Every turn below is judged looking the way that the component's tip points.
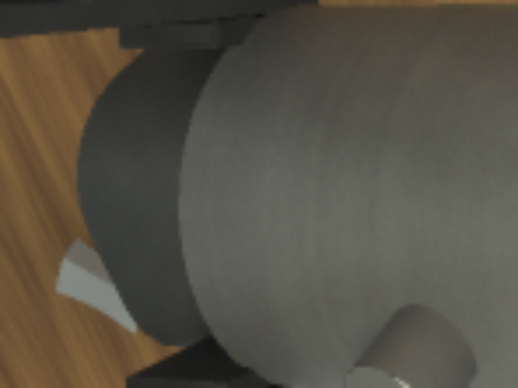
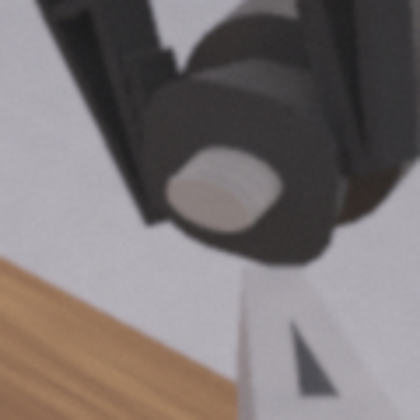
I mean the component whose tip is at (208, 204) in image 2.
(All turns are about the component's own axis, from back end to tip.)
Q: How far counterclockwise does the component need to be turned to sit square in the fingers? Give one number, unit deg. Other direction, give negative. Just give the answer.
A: -30
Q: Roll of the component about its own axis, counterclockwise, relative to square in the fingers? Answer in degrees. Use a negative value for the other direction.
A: +30
